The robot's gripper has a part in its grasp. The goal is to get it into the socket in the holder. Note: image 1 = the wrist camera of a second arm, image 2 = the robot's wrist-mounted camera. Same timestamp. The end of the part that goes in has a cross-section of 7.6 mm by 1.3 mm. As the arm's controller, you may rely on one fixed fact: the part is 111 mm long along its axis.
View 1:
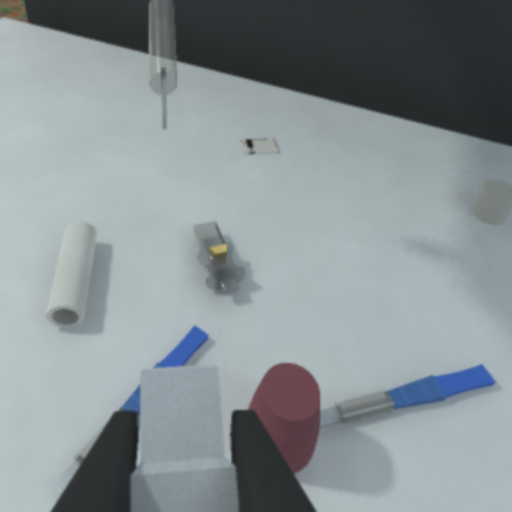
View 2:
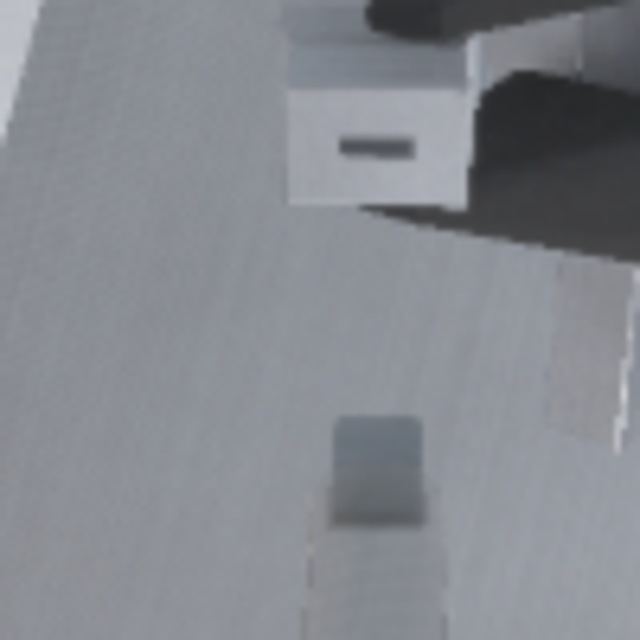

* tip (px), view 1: [164, 122]
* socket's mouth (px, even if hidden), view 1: [178, 372]
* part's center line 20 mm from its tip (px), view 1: [163, 67]
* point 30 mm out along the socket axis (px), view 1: [173, 238]
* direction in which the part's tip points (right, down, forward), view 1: [0.07, 0.87, -0.50]
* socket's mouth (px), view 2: [376, 147]
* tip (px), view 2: [378, 420]
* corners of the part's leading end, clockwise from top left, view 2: [342, 414], [414, 415], [414, 426], [342, 425]
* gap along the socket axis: 64 mm
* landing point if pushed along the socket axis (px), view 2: [381, 157]
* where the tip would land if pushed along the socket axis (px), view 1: [172, 372]

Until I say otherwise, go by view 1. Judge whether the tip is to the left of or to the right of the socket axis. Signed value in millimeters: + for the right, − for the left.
-1

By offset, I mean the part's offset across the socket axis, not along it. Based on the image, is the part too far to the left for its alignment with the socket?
Yes

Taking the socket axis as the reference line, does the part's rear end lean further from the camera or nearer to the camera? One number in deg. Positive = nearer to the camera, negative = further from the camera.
0
